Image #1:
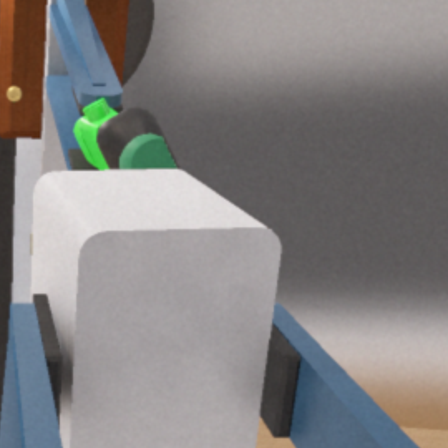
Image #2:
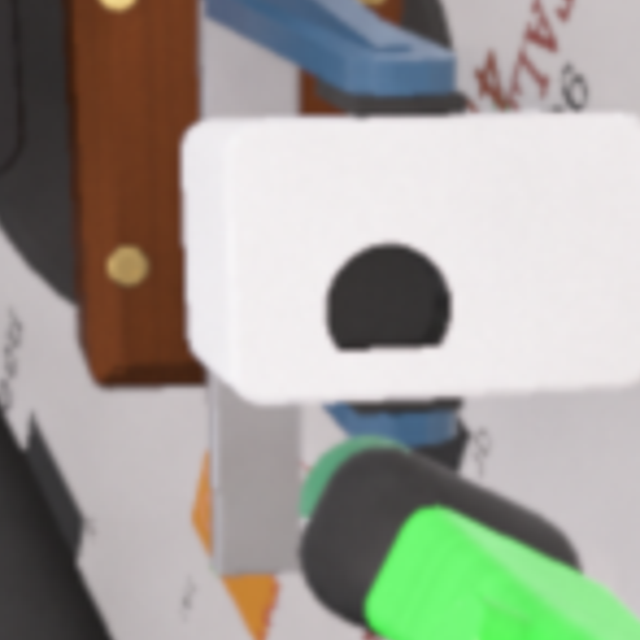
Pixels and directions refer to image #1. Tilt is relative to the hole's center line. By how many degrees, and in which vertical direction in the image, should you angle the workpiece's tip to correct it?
6.1° down

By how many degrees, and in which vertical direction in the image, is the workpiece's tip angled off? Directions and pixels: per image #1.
6.1° up

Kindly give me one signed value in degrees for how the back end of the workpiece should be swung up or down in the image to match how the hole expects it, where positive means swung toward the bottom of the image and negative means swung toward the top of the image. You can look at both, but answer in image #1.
-6.1°

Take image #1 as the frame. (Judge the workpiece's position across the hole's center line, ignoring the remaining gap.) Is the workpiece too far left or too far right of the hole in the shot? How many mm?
Right, 11 mm

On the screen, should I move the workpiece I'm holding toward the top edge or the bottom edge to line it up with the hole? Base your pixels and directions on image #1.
bottom

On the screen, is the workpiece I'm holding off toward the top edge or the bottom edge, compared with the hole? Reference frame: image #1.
top

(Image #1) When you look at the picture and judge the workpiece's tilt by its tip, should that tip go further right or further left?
The tip should go further right.
